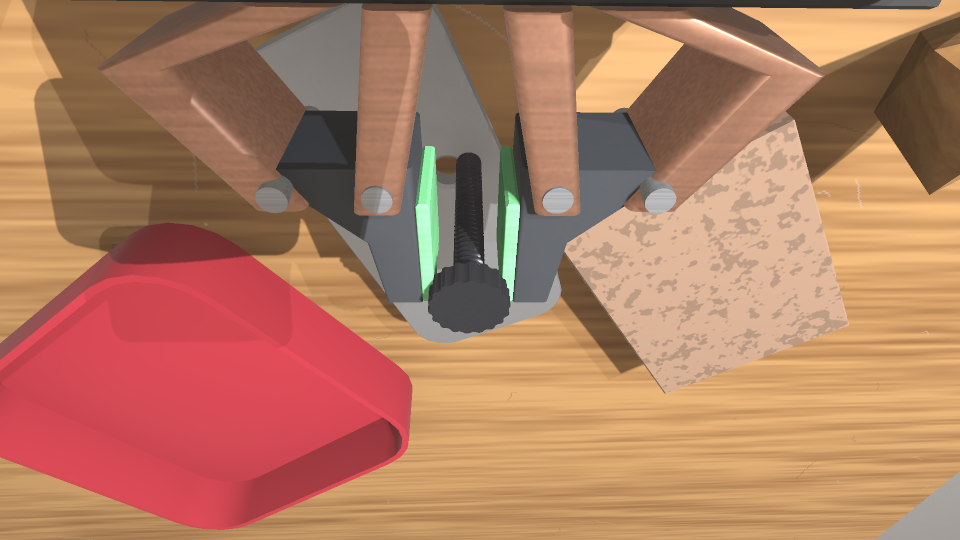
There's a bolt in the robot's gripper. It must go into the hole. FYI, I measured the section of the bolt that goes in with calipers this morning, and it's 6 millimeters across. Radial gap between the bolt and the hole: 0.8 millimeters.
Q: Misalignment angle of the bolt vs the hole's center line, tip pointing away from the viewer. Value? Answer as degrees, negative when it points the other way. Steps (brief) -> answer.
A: If it were straight, the bolt would be seen about 29° from end-on
It's seen about 35° from end-on
Its tail end leans 35 - 29 = 6° away from the viewer, so its tip points toward the viewer
=> -6

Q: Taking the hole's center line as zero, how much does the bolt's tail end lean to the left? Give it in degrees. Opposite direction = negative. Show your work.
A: Tip at (468, 162)
30 mm back along its center line: (469, 253)
If it were straight, that would be at (472, 242)
The difference has a component of 3.3 px to the left
At about 5.26 px/mm, that's 3.3 / 5.26 = 0.6 mm
Its tail end leans asin(0.6 / 30) = 1° that way, so its tip points to the right
=> 1

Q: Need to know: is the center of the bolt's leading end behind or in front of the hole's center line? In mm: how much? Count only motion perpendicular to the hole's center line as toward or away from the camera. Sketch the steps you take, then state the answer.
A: Tip at (468, 162), hole at (447, 172)
Gap along the axis ≈ 0.4 mm
Pushed straight in, it lands at (468, 161)
Its miss has a component of 10.9 px toward the viewer
Scale that way ≈ 3.78 px/mm
Offset = 10.9 / 3.78 = 2.9 mm
=> in front, 2.9 mm

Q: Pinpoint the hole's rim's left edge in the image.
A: (431, 172)

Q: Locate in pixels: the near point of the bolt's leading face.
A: (468, 151)

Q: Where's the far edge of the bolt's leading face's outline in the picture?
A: (468, 172)

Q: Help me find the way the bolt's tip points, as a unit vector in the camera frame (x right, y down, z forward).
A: [-0.02, -0.72, 0.69]

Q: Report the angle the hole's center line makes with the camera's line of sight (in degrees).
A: 31°

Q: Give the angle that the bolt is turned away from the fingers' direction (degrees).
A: 94°
